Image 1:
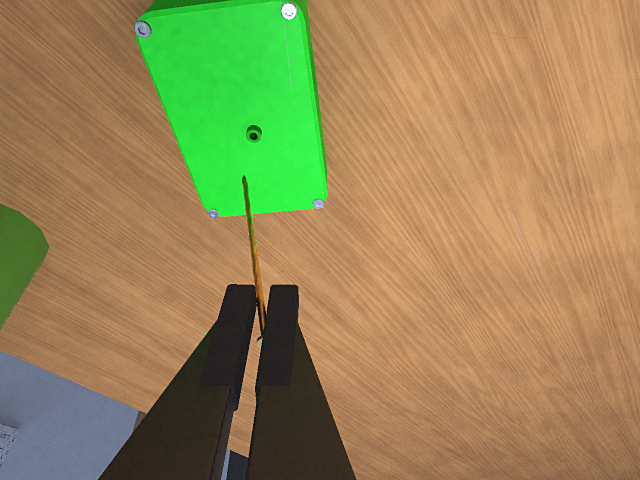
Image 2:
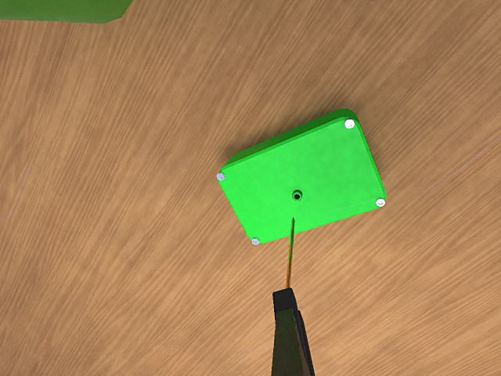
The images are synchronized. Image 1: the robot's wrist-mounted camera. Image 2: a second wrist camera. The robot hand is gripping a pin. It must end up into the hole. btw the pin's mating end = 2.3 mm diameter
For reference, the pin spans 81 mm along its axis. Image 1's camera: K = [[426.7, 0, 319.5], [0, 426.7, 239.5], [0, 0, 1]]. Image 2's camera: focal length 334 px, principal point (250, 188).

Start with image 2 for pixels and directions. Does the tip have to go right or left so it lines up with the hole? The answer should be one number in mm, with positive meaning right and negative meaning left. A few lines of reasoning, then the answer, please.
Tip at (293, 217), hole at (296, 196)
Gap along the axis ≈ 31.7 mm
Pushed straight in, it lands at (298, 195)
Its miss has a component of 0.9 px right
Scale that way ≈ 1.43 px/mm
Offset = 0.9 / 1.43 = 0.6 mm
=> -0.6

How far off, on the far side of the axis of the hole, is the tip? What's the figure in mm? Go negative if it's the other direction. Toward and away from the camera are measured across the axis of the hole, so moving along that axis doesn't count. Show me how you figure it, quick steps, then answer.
Image 2: tip at (293, 217), hole at (296, 196)
Image 1: tip at (243, 175), hole at (253, 136)
Let g be the gap along the axis, d the offset away from image 2's camera, and s the offset to the right in image 2
s ≈ 0.6 mm
In image 2 it looks 12.9 mm out along the axis: 0.43 g + 0.9 d = 12.9
In image 1 it looks -0.7 mm across the axis (right is positive): 0.98 d + 0.21 s = -0.7
Solving: g = 31.8 mm, d = -0.8 mm
=> -0.8

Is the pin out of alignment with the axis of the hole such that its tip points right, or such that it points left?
Left

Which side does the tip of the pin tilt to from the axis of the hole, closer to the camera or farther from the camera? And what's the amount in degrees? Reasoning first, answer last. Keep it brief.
Tip at (293, 217)
50 mm back along its center line: (288, 281)
If it were straight, that would be at (282, 266)
The difference has a component of 14.4 px farther from the camera
At about 1.63 px/mm, that's 14.4 / 1.63 = 8.8 mm
Its tail end leans asin(8.8 / 50) = 10° that way, so its tip points closer to the camera
=> Closer, 10°
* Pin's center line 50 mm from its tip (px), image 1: (255, 263)
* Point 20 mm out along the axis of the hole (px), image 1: (248, 160)
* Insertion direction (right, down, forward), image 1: [0.00, -0.70, 0.71]
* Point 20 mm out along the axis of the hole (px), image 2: (294, 209)
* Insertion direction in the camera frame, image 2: [0.22, -0.40, 0.89]
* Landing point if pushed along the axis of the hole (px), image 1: (252, 134)

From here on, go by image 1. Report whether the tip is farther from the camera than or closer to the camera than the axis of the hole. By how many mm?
Closer, 0.8 mm
